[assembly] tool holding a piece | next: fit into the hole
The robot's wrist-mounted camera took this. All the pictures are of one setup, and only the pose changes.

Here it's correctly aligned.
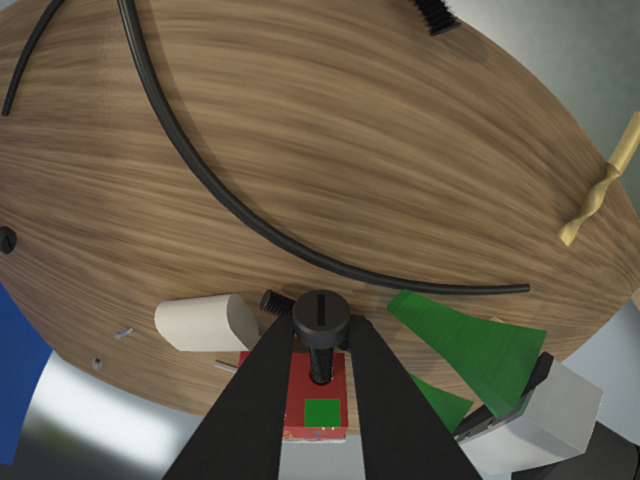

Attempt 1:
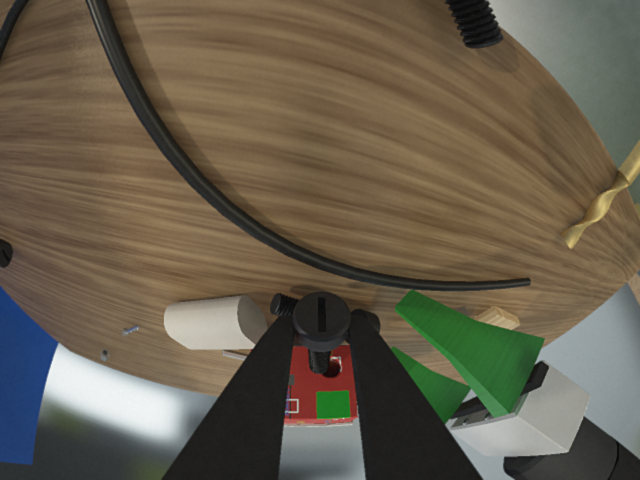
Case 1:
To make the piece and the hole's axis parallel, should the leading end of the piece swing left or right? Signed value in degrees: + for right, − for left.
2
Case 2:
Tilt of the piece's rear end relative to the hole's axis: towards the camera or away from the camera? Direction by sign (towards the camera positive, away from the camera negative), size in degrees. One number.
-1
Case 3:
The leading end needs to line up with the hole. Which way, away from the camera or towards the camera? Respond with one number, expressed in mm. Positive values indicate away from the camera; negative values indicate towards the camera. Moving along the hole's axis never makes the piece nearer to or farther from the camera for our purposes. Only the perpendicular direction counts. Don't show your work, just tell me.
1
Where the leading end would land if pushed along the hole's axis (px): [318, 367]

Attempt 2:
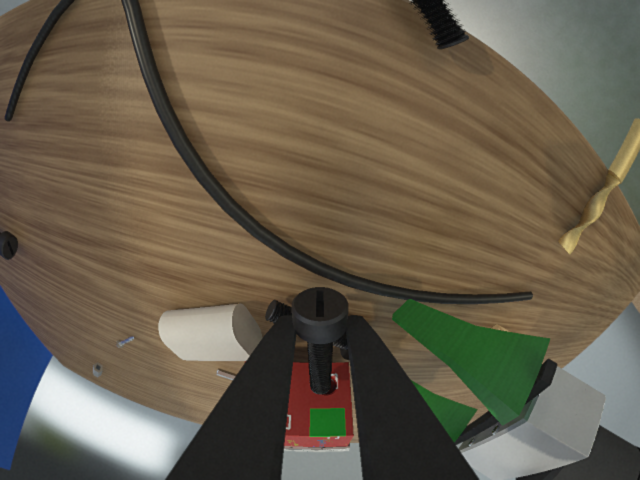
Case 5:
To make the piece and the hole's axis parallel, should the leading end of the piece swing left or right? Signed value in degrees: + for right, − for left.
0
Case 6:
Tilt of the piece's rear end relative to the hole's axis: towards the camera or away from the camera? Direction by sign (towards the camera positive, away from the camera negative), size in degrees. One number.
-8
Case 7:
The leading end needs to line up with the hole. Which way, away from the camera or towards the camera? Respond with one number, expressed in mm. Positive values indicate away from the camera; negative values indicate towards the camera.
4
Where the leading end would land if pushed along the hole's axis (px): [320, 389]

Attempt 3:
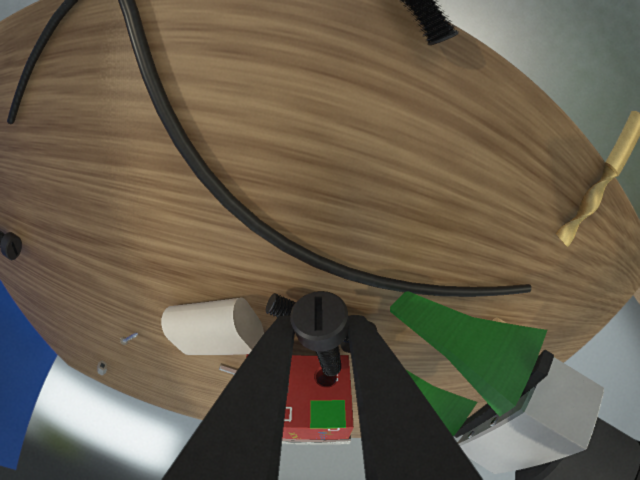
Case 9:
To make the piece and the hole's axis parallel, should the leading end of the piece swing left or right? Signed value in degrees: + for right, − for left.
-5
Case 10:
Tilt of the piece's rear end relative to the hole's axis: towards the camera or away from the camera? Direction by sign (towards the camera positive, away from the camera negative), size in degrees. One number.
6
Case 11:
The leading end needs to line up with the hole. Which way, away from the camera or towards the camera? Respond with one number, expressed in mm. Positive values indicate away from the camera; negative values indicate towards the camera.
-4
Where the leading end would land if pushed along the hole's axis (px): [331, 369]

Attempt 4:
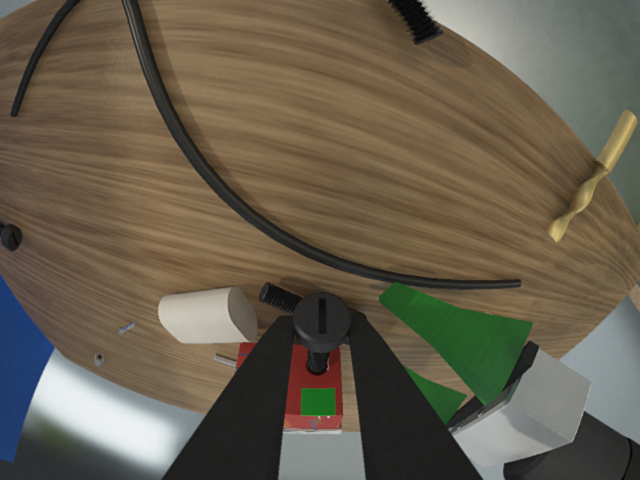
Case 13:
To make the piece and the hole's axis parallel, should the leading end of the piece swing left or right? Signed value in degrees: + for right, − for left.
2
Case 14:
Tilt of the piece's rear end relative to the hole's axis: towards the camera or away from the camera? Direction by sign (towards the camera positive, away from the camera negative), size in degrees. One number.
9
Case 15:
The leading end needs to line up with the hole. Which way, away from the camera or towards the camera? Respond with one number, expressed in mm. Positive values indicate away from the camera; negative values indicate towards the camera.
0
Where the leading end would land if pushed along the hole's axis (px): [317, 364]

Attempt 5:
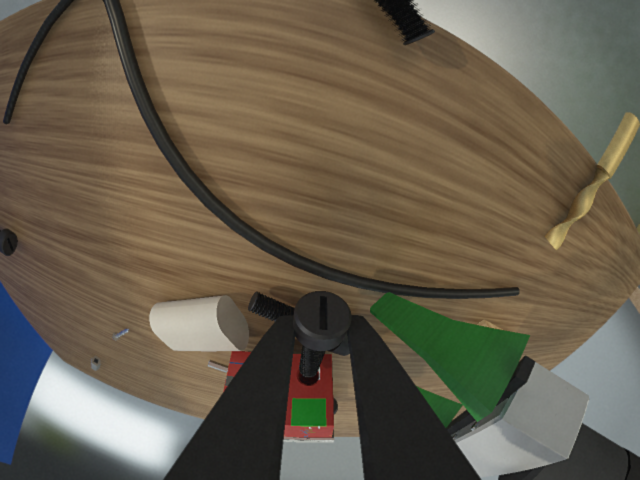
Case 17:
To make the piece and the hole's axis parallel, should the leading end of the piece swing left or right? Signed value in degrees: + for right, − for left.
7
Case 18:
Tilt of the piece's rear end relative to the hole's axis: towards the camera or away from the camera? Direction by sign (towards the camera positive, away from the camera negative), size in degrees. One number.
5
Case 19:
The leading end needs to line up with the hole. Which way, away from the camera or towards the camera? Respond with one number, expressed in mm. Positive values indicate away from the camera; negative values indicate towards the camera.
-2
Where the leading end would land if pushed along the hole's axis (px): [308, 371]

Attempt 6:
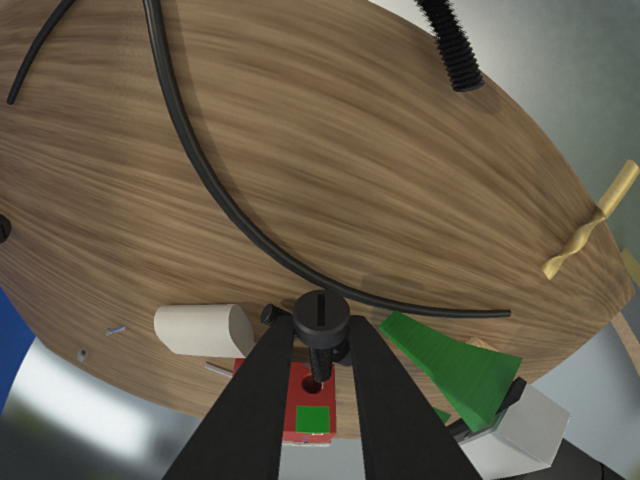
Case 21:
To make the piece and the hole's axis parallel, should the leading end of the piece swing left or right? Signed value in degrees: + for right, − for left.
-5
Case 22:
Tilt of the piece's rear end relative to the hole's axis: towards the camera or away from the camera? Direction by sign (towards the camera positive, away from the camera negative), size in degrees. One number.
1
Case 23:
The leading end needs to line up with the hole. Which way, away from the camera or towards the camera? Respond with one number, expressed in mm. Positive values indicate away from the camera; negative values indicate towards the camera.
-2
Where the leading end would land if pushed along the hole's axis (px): [319, 382]

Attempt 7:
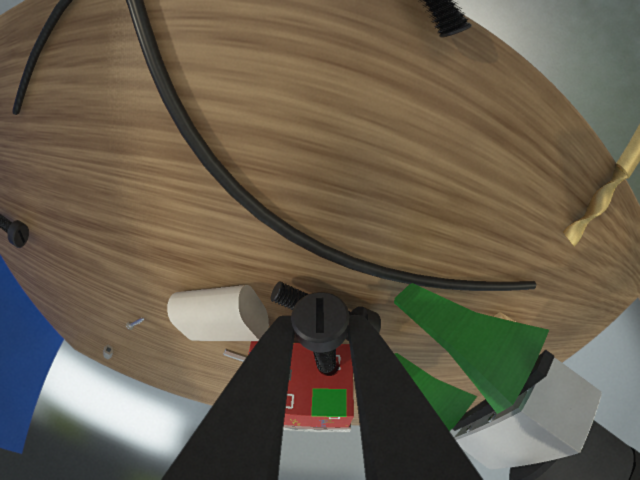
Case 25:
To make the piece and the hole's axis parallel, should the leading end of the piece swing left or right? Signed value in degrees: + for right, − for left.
-2
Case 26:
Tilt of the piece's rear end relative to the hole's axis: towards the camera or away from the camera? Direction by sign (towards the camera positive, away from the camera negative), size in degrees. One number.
6
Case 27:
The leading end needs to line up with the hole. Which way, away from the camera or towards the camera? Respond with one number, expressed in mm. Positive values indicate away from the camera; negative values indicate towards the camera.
0
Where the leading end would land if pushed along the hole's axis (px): [326, 364]
